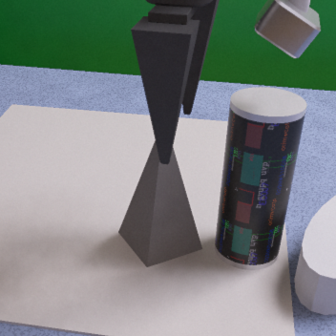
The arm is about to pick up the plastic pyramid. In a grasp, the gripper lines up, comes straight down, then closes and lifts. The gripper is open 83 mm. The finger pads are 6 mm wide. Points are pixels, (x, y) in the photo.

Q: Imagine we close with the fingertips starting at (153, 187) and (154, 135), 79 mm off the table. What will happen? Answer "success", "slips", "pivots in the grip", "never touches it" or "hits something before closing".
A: slips
